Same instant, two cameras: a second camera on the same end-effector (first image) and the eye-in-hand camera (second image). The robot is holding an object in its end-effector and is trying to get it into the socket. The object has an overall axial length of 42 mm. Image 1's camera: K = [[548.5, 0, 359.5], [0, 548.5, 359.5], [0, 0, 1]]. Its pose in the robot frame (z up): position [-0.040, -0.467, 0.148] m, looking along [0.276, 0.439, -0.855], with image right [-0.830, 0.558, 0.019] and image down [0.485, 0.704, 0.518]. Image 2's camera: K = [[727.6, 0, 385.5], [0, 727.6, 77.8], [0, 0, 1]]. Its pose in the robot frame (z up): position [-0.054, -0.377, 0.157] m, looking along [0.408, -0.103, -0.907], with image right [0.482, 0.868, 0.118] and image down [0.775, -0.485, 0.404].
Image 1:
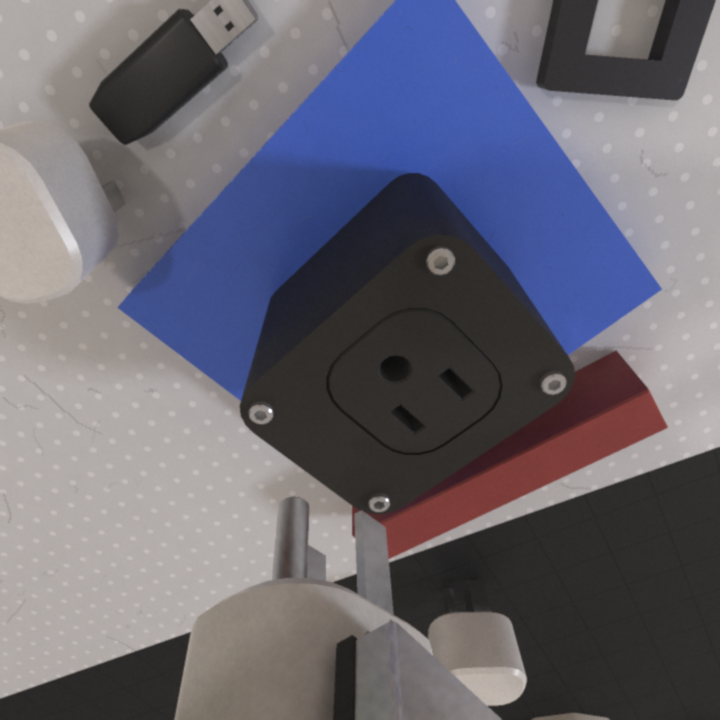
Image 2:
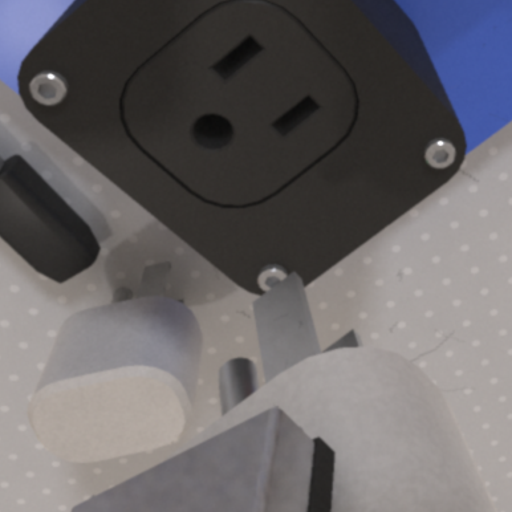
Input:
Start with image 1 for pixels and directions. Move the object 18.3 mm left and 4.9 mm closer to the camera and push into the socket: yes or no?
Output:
No. That move goes the wrong way. Swing the object's tail end 9 degrees closer to the camera, pivoting on its tip. Turn it 5 degrees counterclockwise, as seen from its tail end. Shift the object 18.3 mm right and 4.9 mm closer to the camera. Then slide it straight in.
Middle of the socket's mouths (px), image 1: (414, 387)
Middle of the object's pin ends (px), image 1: (319, 520)
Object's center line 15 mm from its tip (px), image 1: (317, 614)
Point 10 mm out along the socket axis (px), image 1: (420, 418)
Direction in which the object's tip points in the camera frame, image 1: [-0.04, -0.64, 0.76]
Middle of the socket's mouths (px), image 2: (241, 109)
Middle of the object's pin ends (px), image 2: (274, 341)
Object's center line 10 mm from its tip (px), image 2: (286, 403)
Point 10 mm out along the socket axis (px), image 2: (237, 142)
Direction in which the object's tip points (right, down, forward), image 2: [-0.27, -0.38, 0.88]
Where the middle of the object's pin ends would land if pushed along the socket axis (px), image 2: (278, 211)
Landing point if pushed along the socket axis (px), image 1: (325, 412)
